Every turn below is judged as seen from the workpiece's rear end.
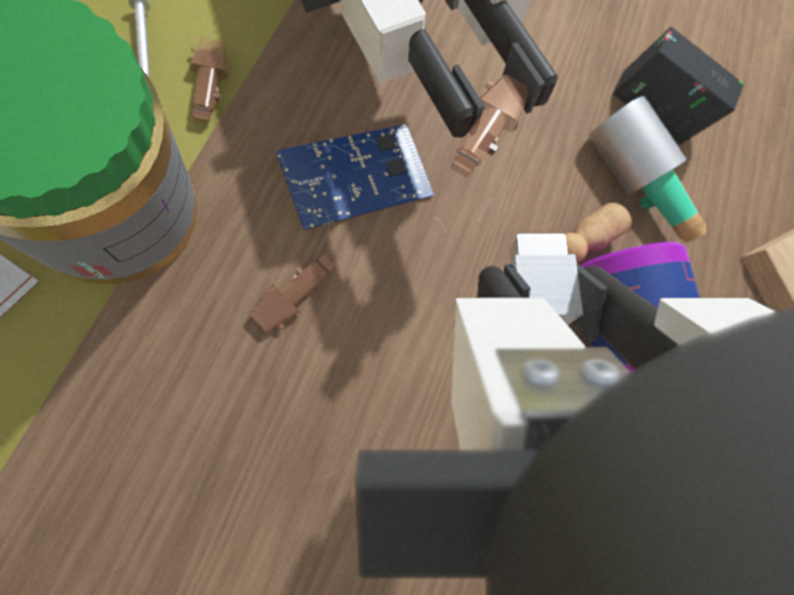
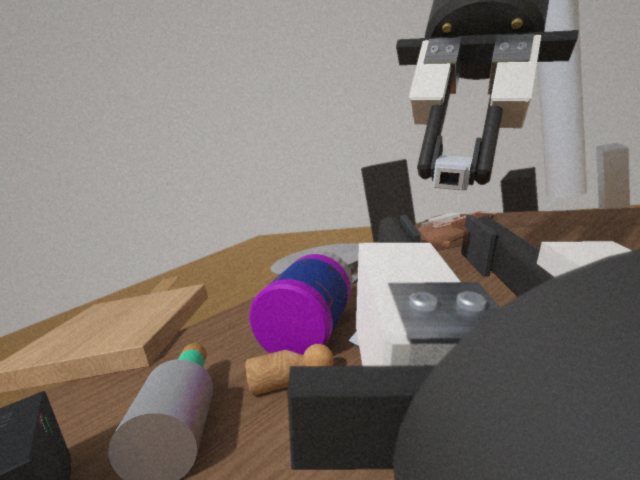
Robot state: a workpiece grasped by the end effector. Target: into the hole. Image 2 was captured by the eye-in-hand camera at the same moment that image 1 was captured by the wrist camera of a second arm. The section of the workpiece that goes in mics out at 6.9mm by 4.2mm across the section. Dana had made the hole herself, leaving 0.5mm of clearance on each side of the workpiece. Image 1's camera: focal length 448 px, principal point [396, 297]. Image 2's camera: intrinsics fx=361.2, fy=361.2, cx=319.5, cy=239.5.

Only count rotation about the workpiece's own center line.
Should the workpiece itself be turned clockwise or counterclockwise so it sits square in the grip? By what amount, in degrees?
clockwise, 9.8°
